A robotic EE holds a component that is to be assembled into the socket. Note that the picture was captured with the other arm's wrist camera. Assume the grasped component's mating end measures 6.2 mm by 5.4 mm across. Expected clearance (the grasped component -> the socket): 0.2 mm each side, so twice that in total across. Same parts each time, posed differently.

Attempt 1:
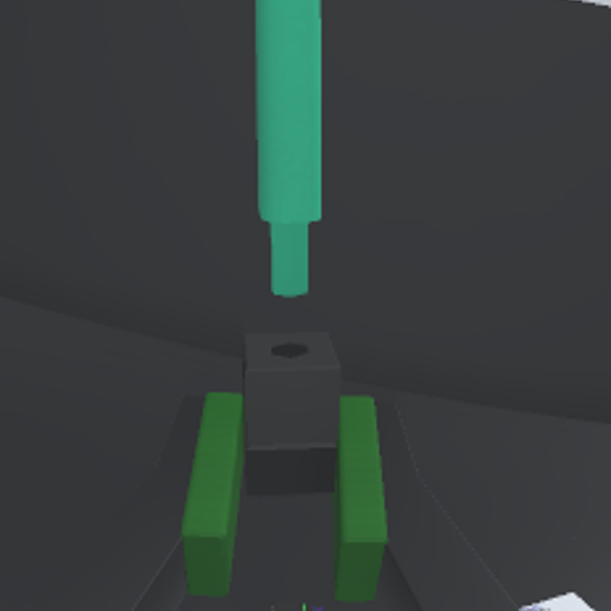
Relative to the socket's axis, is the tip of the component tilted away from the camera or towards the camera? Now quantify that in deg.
0°
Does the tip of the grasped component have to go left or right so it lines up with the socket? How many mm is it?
0 mm
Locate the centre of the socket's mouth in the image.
(288, 349)
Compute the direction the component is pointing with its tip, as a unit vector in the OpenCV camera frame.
[0.02, 0.99, 0.13]

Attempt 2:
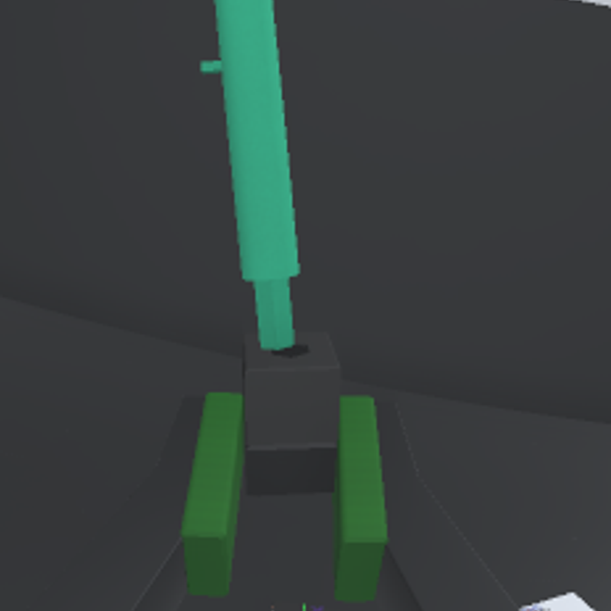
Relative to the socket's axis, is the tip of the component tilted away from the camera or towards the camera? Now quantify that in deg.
towards, 6°
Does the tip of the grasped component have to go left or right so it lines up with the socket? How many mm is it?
right, 2 mm
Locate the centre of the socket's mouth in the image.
(288, 349)
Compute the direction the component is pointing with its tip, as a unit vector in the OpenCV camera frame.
[0.10, 1.00, 0.01]

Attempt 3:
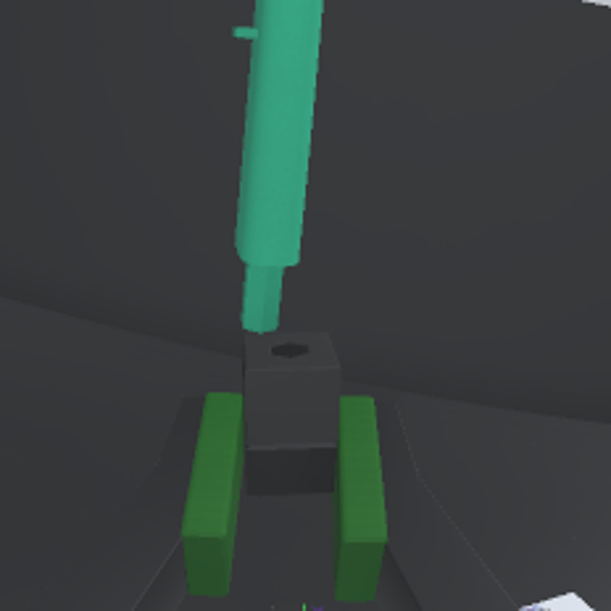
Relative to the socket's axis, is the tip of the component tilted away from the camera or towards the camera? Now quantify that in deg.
0°
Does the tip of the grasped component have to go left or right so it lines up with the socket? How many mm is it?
right, 5 mm
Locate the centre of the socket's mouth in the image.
(288, 349)
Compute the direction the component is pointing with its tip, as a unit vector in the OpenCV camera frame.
[-0.08, 0.99, 0.14]

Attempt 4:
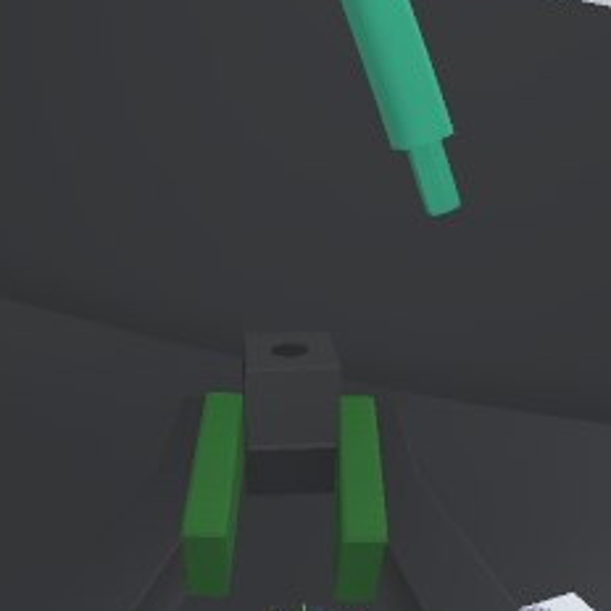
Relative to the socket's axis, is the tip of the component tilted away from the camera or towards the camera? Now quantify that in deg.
towards, 2°
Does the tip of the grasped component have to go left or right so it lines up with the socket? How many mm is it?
left, 25 mm
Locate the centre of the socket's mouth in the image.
(288, 349)
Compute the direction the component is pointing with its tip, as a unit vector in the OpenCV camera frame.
[0.33, 0.94, 0.04]

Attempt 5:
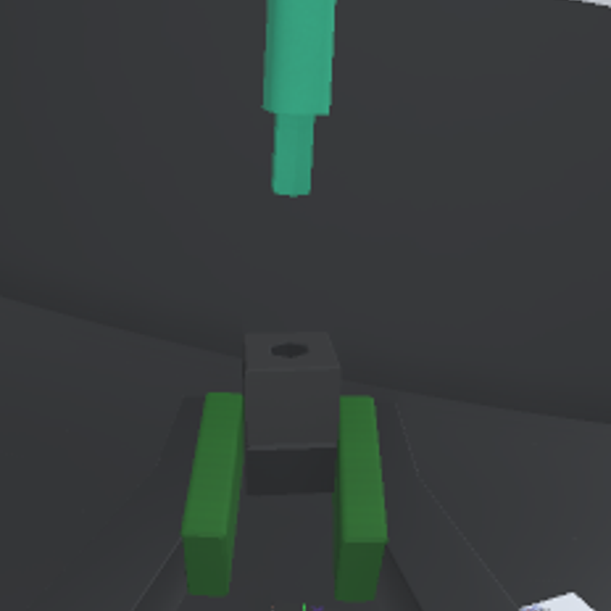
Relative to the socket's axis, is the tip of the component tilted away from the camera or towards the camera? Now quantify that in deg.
0°
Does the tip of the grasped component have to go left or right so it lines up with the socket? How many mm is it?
0 mm
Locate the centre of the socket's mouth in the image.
(288, 349)
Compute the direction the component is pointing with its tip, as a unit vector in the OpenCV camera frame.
[-0.05, 0.99, 0.13]

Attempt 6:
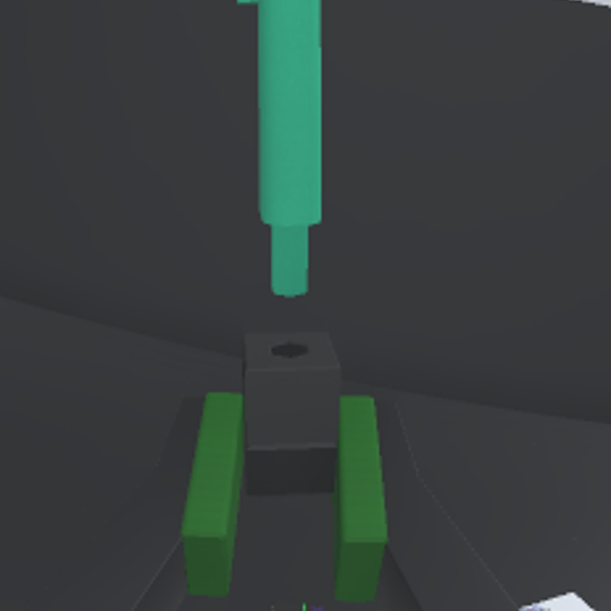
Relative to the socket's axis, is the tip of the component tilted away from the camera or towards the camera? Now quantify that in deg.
0°
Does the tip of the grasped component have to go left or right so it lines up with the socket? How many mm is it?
0 mm
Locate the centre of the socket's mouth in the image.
(288, 349)
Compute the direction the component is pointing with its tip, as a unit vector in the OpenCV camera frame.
[0.01, 0.99, 0.13]

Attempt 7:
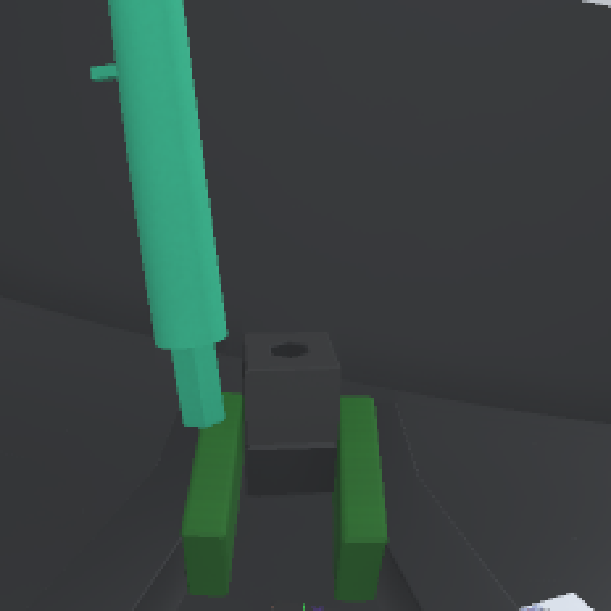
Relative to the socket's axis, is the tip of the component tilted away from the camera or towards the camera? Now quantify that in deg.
towards, 5°
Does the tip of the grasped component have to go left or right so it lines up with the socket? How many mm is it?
right, 12 mm
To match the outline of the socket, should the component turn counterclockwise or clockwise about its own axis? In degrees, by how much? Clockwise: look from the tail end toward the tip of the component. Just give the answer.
clockwise, 5°
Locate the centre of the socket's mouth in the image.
(288, 349)
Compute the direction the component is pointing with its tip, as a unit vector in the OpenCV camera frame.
[0.13, 0.99, 0.05]
